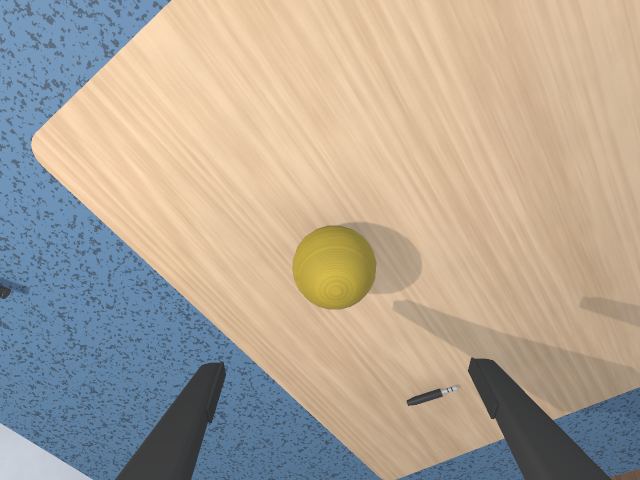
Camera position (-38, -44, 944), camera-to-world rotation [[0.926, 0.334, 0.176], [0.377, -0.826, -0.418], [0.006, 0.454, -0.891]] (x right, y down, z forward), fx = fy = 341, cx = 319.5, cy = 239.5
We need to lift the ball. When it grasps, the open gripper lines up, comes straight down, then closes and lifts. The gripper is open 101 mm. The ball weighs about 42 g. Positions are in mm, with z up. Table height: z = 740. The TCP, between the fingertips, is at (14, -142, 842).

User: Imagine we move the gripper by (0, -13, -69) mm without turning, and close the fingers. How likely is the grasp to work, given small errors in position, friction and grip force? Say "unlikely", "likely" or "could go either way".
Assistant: could go either way
